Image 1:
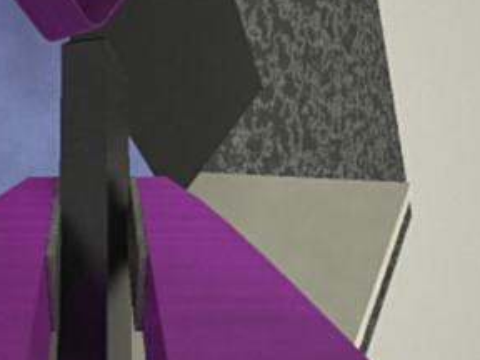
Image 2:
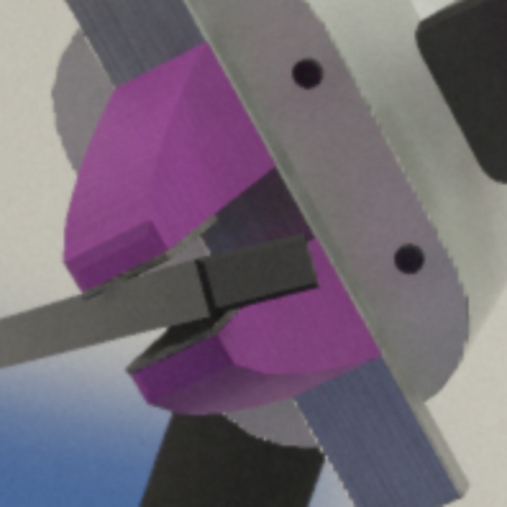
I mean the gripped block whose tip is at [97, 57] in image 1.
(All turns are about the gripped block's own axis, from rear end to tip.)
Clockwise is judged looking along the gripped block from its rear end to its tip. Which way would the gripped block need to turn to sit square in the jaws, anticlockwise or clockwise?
clockwise

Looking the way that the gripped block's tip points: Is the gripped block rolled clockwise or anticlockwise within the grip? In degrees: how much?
anticlockwise, 16°

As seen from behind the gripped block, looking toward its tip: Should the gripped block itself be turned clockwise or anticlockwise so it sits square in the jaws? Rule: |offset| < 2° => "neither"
clockwise

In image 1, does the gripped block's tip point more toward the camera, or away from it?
away
